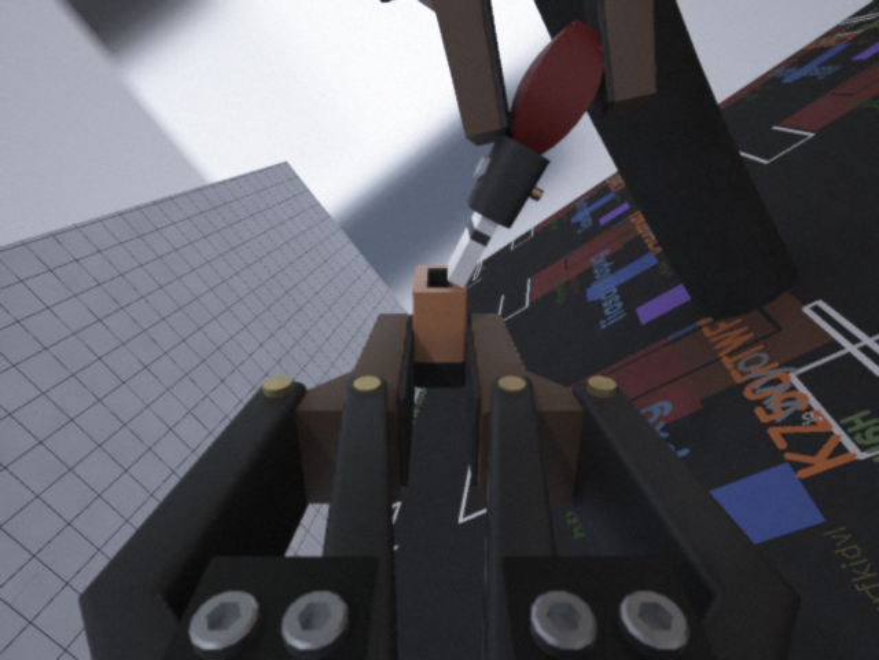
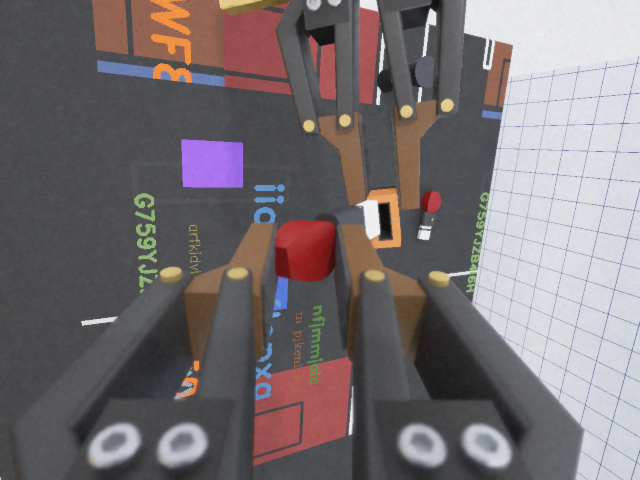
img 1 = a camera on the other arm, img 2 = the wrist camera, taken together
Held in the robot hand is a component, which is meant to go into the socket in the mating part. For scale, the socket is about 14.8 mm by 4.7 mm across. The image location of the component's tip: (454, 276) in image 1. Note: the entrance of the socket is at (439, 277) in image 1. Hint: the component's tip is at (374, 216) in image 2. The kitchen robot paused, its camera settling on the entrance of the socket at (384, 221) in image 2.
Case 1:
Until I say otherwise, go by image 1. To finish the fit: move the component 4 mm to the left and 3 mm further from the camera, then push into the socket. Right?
No. Tilt the component's tail end 27° to the left, pivoting on its tip. Then make that move, and slide it straight in.

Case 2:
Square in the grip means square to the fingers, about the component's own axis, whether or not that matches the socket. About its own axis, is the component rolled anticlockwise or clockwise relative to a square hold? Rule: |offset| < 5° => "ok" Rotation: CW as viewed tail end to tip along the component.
anticlockwise
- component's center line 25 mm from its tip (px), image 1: (508, 175)
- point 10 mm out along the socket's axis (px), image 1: (439, 235)
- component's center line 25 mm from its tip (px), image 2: (339, 234)
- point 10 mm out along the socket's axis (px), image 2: (383, 227)
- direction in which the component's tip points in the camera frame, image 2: [0.61, -0.29, 0.74]
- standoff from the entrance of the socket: 1 mm
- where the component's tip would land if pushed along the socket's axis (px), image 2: (374, 216)
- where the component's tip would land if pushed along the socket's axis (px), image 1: (454, 280)
